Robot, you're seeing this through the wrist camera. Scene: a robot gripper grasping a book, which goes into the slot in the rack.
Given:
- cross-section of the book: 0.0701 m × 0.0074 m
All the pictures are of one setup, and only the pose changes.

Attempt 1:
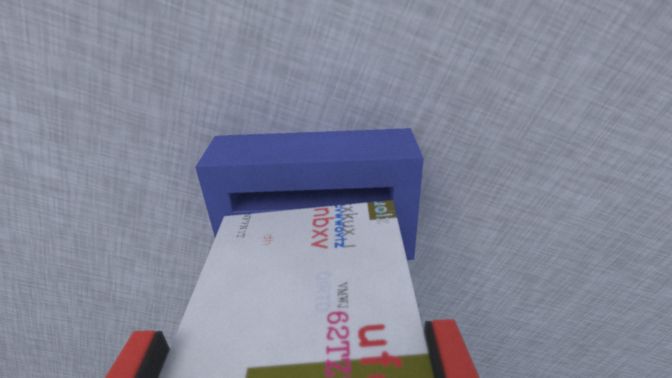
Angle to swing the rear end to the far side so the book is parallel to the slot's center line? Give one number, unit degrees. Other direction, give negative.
0
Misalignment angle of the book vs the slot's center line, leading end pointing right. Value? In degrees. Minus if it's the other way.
0
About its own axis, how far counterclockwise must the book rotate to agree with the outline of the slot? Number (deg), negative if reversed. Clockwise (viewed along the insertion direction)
-4
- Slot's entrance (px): (312, 199)

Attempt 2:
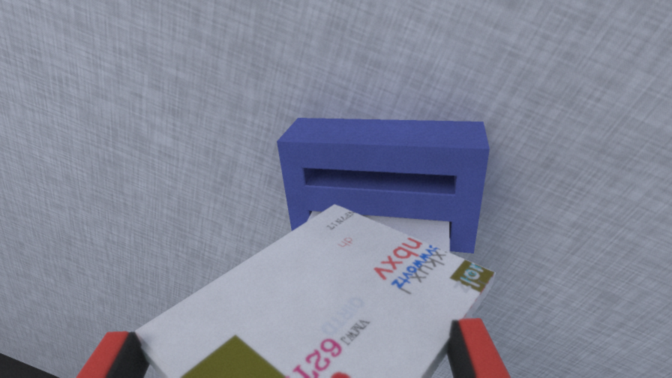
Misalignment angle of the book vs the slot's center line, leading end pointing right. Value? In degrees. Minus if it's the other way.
+27
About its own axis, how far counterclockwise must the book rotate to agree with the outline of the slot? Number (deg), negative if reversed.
+2
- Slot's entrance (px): (376, 181)

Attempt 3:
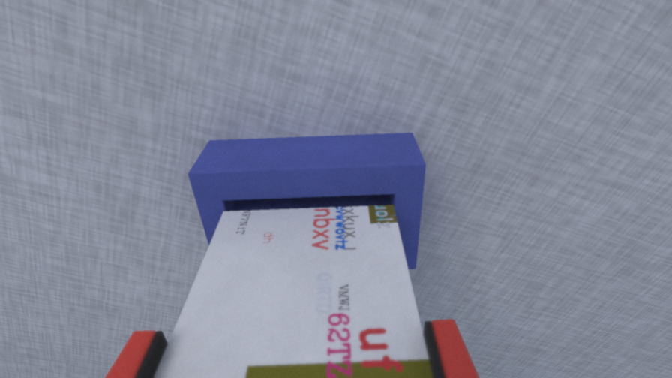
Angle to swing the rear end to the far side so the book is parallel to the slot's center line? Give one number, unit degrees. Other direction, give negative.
0
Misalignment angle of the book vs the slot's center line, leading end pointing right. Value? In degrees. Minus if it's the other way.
0
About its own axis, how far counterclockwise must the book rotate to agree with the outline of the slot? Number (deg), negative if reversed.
0
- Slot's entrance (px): (309, 207)

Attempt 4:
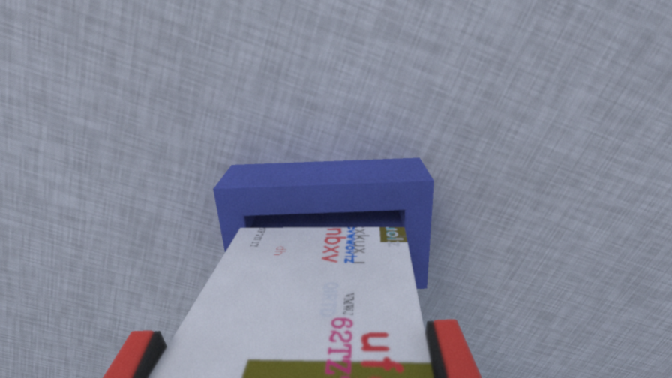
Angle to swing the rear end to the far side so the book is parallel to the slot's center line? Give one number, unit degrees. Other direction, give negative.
-1
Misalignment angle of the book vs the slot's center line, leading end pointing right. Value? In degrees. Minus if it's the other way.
+4
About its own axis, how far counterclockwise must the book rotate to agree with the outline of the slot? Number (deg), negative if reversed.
0
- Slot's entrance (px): (325, 223)
